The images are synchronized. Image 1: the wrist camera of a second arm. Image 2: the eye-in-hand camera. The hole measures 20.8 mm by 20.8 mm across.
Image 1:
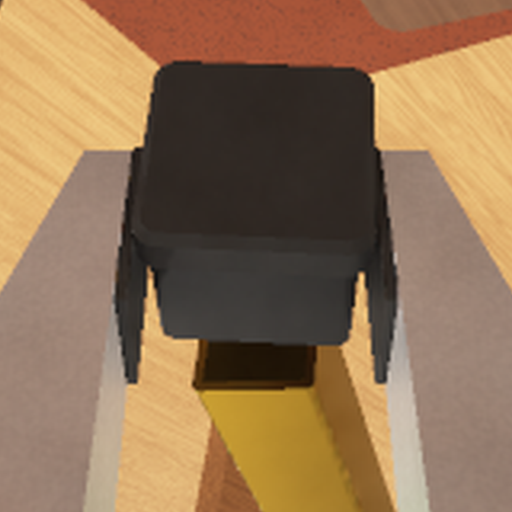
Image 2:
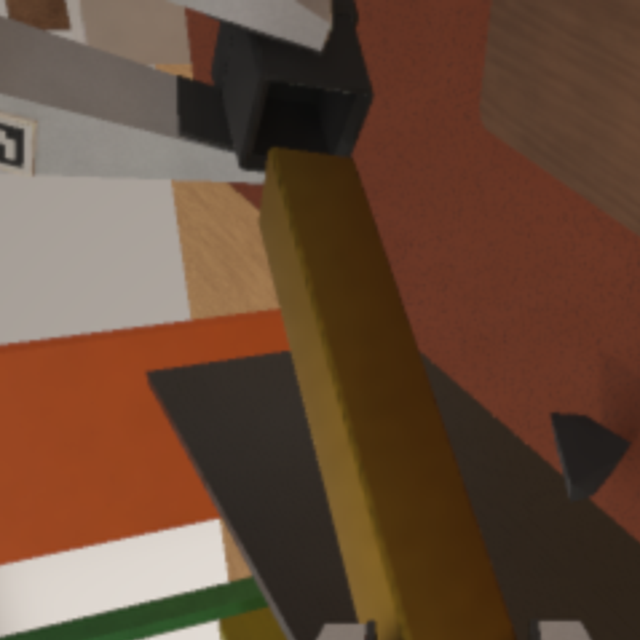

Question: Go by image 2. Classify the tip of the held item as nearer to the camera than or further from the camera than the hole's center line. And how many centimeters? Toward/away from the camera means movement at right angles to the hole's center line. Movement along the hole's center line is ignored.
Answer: 0.14 cm nearer
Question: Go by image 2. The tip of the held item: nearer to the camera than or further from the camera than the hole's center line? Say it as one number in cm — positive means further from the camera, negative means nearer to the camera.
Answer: -0.14
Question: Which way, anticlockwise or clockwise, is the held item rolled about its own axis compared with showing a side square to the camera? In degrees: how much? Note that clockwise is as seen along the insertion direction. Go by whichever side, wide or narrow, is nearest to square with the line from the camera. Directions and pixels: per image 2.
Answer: 25° clockwise
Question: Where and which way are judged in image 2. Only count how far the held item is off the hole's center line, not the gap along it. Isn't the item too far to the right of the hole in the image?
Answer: No
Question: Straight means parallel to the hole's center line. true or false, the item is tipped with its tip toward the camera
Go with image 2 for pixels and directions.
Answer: false
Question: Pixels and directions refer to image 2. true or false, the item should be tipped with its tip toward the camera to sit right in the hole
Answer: true
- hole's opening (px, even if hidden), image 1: (259, 259)
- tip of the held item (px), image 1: (258, 334)
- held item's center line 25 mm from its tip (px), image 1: (289, 407)
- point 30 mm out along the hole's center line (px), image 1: (260, 348)
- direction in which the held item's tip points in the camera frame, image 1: [-0.23, -0.67, -0.71]
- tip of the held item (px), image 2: (305, 193)
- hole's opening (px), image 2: (304, 131)
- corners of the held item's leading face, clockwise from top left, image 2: (269, 146), (356, 158), (338, 235), (257, 227)
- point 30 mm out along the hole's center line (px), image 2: (332, 239)
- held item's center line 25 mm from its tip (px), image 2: (327, 267)
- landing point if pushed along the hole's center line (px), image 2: (290, 130)
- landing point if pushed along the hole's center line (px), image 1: (257, 280)
